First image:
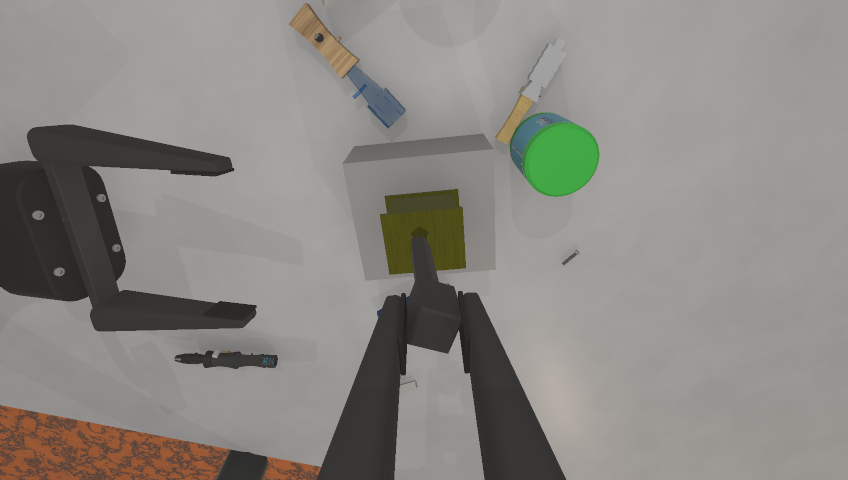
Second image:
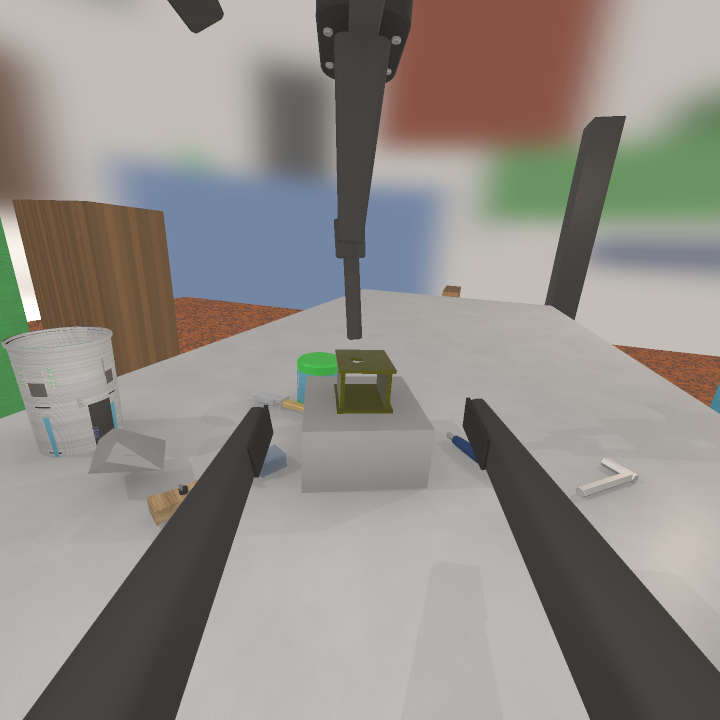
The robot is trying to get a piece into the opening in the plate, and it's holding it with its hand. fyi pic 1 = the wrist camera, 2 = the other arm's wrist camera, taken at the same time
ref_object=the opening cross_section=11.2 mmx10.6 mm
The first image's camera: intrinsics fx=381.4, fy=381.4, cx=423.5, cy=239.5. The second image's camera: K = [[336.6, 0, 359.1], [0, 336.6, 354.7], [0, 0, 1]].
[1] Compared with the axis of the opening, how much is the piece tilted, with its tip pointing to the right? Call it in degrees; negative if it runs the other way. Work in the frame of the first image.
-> -4

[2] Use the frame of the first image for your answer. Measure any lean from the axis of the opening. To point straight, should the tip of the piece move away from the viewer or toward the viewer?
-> toward

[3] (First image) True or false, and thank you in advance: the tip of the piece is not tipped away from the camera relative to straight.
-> False

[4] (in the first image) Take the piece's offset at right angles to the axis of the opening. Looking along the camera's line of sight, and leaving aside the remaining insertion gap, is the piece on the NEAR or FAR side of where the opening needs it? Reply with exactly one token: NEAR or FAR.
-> NEAR

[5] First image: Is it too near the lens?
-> Yes

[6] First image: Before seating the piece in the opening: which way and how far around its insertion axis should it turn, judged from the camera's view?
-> counterclockwise 25°
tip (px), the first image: [419, 244]
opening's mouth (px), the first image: [419, 235]
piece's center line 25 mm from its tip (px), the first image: [422, 264]
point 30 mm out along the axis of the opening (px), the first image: [419, 261]
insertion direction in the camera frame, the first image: [0.00, -0.45, 0.89]
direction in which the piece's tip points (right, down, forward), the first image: [-0.08, -0.37, 0.93]
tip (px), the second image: [354, 338]
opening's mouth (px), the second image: [357, 360]
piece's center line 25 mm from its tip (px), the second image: [353, 302]
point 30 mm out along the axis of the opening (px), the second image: [359, 319]
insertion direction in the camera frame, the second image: [-0.05, 0.95, 0.31]
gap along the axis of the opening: 16 mm
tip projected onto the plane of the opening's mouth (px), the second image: [353, 360]
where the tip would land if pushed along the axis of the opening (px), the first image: [419, 231]

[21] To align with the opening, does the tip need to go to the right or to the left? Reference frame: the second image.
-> right
